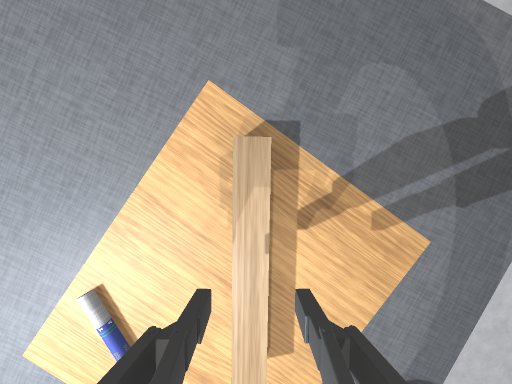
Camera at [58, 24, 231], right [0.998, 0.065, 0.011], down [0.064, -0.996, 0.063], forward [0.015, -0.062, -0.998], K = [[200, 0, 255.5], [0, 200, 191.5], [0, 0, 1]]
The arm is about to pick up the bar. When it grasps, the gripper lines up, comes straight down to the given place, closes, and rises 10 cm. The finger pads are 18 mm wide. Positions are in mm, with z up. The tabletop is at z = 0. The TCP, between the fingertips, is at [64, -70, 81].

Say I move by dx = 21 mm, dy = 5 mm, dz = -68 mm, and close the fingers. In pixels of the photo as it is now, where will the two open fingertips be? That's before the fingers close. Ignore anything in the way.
[243, 259] and [301, 259]

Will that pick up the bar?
No
